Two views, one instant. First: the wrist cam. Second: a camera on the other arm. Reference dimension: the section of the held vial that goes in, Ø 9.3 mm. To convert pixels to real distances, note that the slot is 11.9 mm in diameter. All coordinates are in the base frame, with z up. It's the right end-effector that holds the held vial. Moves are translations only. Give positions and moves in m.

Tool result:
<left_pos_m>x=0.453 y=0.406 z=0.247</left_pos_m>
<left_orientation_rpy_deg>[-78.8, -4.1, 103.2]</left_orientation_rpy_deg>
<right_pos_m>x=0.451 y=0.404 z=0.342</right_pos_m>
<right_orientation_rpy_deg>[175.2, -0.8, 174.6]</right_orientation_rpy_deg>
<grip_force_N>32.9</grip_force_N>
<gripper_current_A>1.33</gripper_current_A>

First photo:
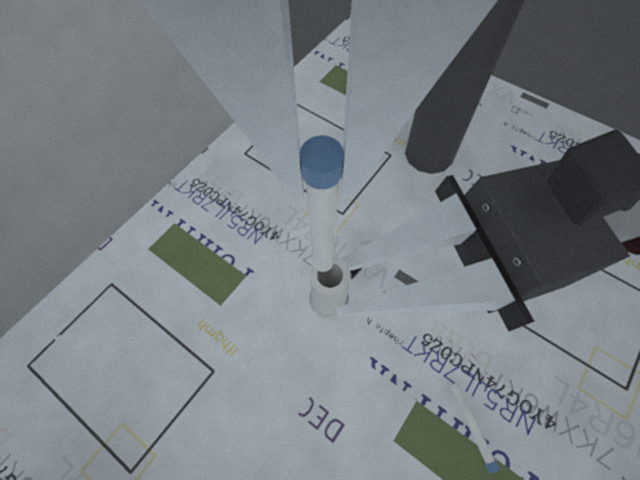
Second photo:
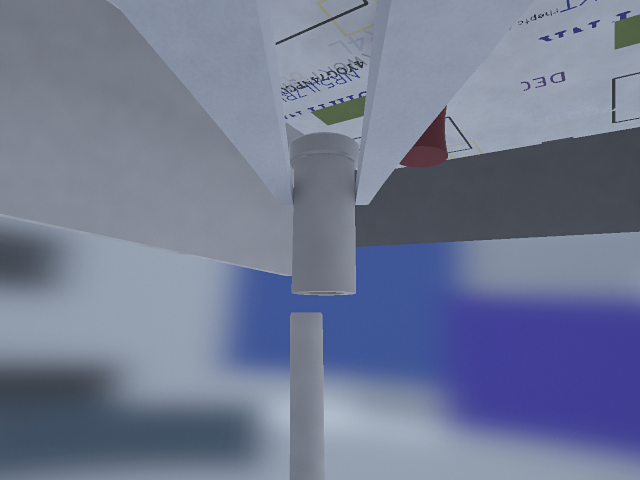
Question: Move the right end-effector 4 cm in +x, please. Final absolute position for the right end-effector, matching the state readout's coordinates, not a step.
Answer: x=0.491 y=0.404 z=0.342
